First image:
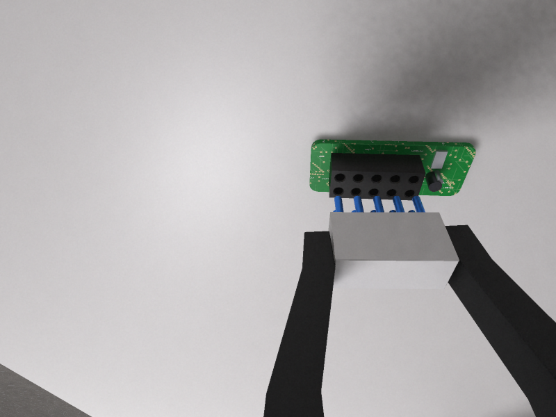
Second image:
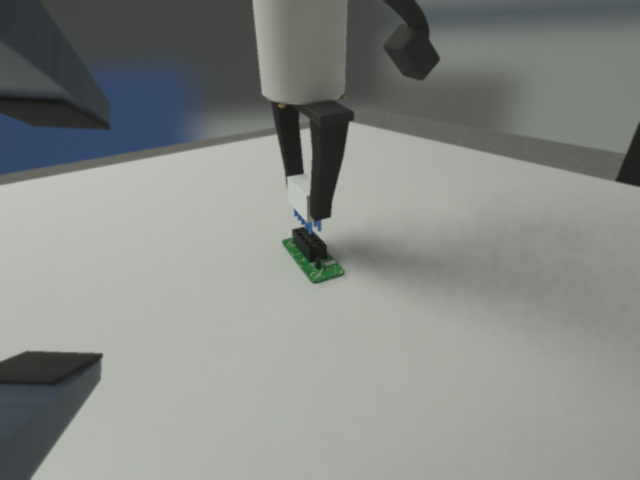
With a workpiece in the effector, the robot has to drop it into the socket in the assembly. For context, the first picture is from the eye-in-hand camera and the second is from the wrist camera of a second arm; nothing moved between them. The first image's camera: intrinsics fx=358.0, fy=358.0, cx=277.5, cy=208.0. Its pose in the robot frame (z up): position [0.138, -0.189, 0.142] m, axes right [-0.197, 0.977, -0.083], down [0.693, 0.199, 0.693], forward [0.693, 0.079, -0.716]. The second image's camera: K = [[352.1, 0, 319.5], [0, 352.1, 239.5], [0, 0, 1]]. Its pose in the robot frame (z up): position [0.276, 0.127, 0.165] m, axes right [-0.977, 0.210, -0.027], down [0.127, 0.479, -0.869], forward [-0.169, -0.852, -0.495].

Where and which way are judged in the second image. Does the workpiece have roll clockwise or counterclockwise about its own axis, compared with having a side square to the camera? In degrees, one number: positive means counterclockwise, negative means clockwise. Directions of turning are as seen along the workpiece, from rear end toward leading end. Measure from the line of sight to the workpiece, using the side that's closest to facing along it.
23

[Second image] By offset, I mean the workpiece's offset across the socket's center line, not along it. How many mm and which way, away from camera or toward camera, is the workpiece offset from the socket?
1.3 mm away from the camera.

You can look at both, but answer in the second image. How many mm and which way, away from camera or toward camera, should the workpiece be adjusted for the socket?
1.3 mm toward the camera.

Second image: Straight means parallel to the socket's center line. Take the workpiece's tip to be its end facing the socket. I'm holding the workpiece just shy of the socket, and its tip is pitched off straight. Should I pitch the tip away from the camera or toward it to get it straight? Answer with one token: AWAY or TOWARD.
TOWARD

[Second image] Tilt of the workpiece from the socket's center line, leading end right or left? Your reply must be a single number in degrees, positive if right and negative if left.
-1

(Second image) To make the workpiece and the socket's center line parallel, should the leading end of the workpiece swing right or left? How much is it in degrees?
right, 1 deg
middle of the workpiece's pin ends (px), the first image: (375, 205)
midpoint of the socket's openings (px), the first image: (375, 186)
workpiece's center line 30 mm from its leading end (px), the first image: (389, 262)
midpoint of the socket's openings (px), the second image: (308, 236)
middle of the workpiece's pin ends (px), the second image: (307, 223)
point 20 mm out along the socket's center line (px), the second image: (307, 215)
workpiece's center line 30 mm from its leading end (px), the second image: (306, 190)
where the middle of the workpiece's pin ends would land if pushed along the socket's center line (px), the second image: (307, 236)
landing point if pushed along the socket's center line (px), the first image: (372, 186)
